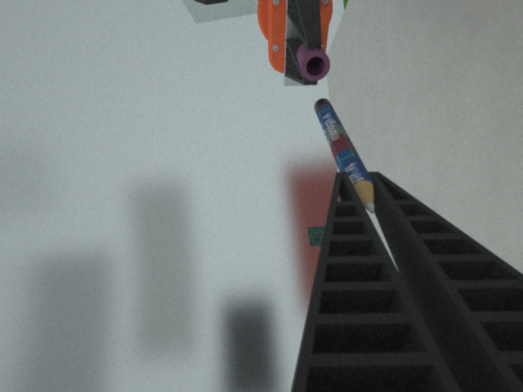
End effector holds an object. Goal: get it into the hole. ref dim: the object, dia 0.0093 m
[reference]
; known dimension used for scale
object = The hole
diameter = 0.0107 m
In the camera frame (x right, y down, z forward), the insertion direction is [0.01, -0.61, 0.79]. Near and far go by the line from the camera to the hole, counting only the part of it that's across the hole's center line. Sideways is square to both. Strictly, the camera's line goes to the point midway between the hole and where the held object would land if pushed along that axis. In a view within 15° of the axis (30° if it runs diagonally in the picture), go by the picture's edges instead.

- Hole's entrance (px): [315, 66]
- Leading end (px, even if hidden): [322, 105]
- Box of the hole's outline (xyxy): [306, 56, 325, 76]
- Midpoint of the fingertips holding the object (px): [355, 180]
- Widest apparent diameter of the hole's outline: 20 px
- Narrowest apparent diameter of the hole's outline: 18 px
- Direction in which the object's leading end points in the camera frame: [-0.01, -0.58, 0.82]
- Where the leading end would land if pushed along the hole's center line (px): [318, 96]
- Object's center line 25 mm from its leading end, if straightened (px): [329, 124]
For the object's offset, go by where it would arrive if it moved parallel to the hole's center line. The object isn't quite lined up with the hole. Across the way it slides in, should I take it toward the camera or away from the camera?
toward
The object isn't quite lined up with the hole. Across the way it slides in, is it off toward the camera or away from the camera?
away
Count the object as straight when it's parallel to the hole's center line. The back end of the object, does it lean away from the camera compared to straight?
No
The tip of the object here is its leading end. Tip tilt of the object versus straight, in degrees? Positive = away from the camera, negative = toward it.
+2°
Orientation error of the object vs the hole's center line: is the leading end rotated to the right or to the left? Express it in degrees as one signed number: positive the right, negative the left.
-2
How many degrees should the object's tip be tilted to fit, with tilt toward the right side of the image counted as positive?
2°
